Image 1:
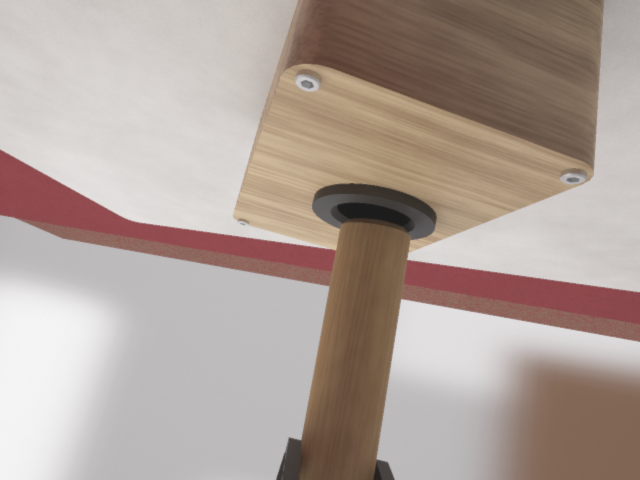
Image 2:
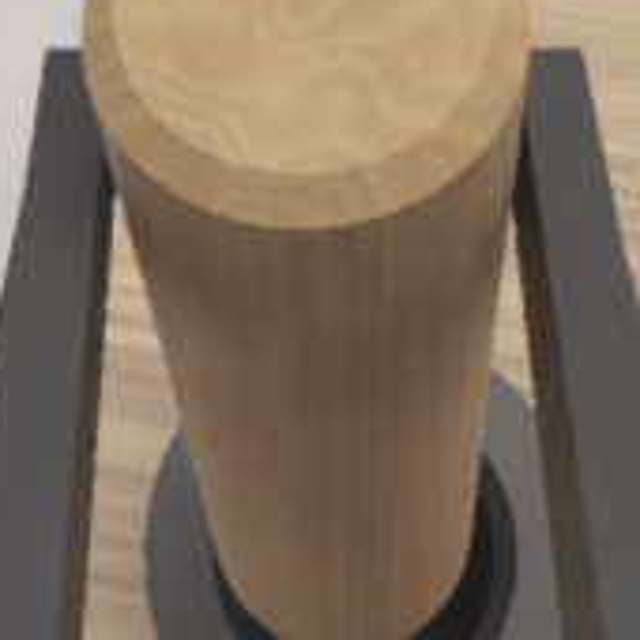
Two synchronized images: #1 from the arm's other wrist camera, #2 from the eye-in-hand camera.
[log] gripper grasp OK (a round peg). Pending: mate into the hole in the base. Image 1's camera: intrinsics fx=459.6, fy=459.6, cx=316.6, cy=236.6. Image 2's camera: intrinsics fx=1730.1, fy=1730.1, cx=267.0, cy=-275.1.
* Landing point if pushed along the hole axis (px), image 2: [341, 520]
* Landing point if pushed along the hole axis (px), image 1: [376, 222]
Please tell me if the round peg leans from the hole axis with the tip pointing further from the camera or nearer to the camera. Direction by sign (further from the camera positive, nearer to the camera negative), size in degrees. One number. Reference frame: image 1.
-6
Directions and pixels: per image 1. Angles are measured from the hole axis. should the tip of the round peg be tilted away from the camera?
yes
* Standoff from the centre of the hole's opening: 1.5 mm
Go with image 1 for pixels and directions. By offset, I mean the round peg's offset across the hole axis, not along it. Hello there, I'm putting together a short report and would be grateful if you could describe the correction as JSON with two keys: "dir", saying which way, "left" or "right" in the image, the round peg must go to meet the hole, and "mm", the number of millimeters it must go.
{"dir": "left", "mm": 1.9}
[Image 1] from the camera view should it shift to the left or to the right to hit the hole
to the left
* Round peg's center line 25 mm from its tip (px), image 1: [364, 297]
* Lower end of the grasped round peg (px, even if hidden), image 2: [342, 517]
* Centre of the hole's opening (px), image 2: [364, 544]
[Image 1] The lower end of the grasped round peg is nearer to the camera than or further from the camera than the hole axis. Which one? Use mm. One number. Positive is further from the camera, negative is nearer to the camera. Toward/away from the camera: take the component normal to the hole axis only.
2.4
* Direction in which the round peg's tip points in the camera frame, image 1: [0.19, -0.97, 0.18]
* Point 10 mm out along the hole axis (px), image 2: [367, 524]
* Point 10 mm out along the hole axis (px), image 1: [366, 246]
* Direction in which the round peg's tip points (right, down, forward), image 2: [0.05, 0.64, 0.76]
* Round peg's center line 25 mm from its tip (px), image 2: [335, 432]
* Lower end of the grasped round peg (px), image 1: [376, 226]
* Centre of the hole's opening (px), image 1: [372, 219]
